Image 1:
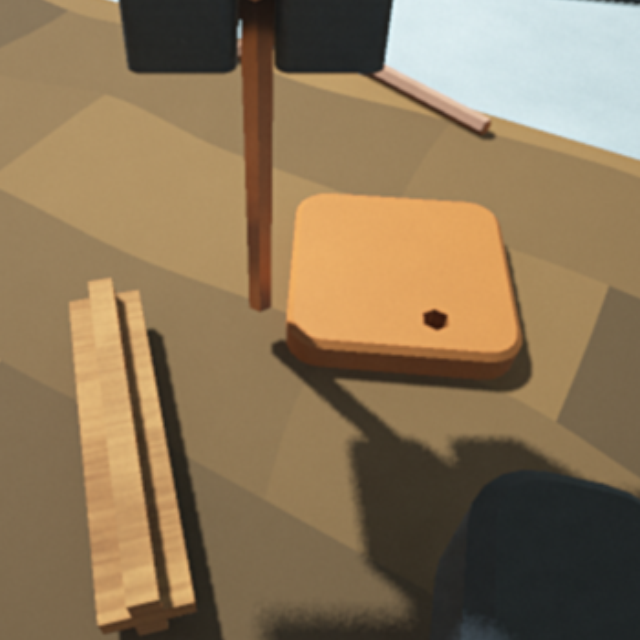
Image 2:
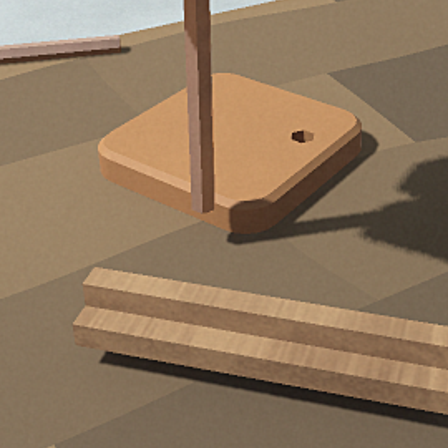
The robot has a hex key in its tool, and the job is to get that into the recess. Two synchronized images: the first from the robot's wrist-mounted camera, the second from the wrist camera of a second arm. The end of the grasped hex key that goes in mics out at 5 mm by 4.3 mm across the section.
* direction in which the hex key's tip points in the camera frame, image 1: [0.01, 0.61, 0.80]
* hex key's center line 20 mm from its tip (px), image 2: (200, 119)
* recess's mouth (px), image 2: (302, 136)
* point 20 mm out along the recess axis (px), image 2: (302, 56)
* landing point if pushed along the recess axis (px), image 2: (203, 213)
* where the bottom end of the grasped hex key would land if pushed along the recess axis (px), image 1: (260, 308)
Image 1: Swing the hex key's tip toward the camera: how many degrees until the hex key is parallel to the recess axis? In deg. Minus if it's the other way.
2.3
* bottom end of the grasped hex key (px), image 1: (260, 303)
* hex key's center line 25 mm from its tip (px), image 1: (259, 209)
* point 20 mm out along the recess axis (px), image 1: (459, 246)
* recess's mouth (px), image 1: (435, 319)
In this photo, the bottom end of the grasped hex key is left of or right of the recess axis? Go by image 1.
left
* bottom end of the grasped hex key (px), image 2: (203, 207)
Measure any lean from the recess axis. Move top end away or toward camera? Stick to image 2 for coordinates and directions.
away
